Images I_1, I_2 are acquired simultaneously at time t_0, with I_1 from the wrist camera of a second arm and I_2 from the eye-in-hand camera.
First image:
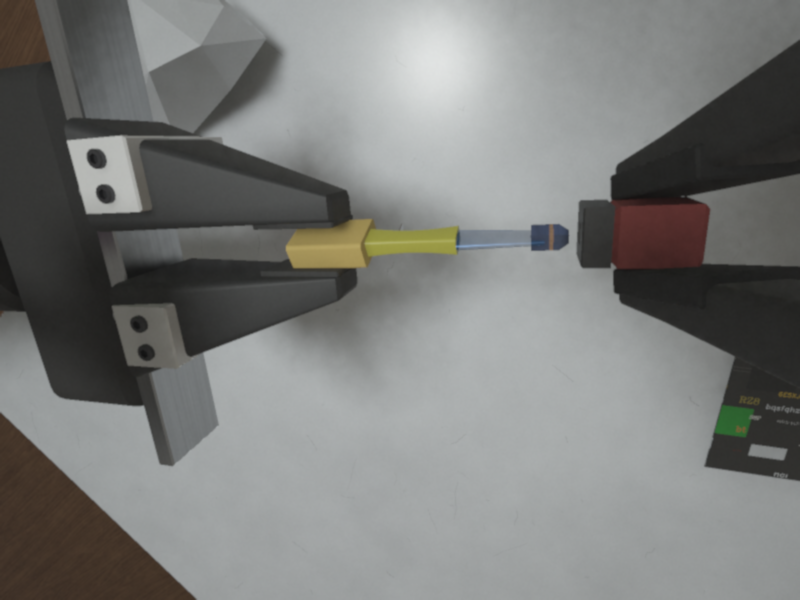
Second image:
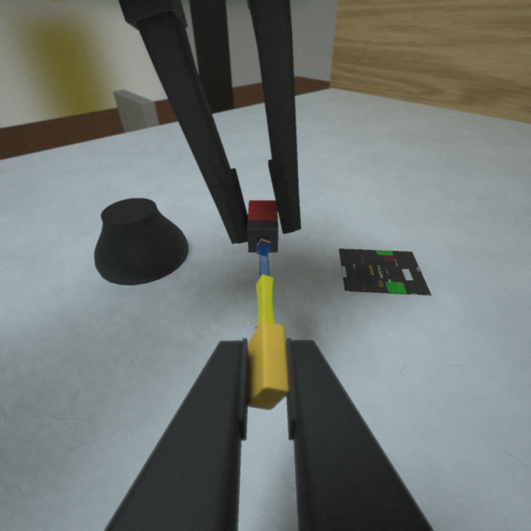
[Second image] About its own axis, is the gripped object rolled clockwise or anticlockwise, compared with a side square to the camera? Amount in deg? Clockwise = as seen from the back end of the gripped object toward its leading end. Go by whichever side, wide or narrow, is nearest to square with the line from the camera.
Hard to tell from this view: somewhere between 50° clockwise and 19° clockwise. A closer look or another angle would help.
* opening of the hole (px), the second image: (262, 241)
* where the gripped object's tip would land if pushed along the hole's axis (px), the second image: (263, 235)
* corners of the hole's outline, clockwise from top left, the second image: (257, 237), (268, 236), (268, 245), (257, 245)
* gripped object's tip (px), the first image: (568, 236)
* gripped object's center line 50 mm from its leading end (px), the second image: (266, 342)
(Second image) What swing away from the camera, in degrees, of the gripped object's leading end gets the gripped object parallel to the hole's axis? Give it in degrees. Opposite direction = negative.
0
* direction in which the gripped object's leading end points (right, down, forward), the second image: [-0.02, -0.68, 0.73]
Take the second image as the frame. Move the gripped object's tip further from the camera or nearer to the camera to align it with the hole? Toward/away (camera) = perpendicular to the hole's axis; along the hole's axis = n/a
further
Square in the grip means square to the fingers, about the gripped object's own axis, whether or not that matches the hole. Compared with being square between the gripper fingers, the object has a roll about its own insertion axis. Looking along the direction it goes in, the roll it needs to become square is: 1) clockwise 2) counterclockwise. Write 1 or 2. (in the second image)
2
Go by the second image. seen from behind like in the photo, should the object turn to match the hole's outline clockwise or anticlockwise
anticlockwise
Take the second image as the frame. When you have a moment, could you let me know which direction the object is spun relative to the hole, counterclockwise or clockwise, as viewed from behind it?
Clockwise
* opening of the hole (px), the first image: (579, 232)
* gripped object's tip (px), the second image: (263, 238)
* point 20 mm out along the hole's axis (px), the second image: (262, 273)
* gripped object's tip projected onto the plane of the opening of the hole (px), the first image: (580, 236)
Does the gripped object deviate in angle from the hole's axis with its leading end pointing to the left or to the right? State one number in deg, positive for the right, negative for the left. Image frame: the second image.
-1
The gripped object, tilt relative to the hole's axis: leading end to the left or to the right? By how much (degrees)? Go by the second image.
left, 1°
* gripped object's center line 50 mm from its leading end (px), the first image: (360, 243)
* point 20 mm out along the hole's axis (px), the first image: (490, 234)
